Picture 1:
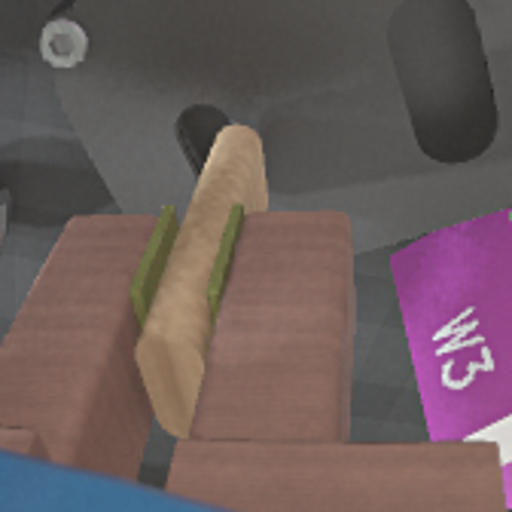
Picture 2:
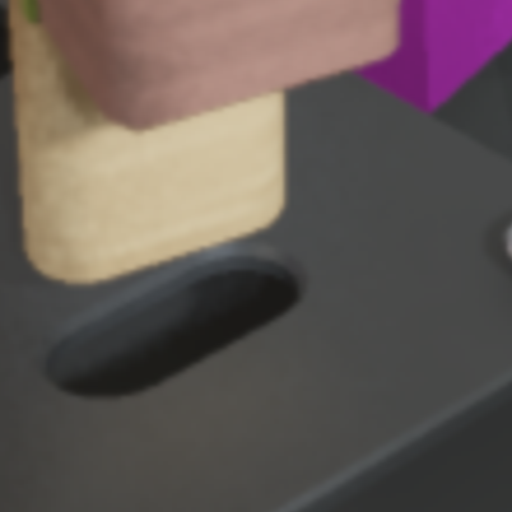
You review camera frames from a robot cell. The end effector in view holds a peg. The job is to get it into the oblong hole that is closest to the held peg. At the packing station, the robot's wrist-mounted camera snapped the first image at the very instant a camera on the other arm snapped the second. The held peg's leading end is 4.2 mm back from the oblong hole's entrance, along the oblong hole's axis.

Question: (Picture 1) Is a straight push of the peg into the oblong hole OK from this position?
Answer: Not yet. Swing the peg's back end 8° right, pivoting on its tip. Turn it 15° counterclockwise, as seen from its back end. Shift the peg 3.8 mm left. Then slide it straight in.

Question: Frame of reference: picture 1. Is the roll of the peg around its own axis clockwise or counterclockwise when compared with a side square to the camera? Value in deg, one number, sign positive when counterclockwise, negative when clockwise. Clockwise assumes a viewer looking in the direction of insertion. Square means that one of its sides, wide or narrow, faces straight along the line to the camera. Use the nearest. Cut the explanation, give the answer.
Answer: 22
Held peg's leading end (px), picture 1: (242, 173)
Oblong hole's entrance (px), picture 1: (216, 156)
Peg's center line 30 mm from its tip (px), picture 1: (197, 324)
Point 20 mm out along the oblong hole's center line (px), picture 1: (206, 239)
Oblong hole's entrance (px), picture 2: (174, 317)
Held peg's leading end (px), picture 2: (156, 220)
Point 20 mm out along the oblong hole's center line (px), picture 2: (145, 15)
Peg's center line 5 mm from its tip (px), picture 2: (153, 153)
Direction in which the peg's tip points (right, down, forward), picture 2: [-0.06, 0.79, 0.61]
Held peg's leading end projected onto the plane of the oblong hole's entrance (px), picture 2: (161, 280)
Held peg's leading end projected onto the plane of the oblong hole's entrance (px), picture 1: (243, 158)
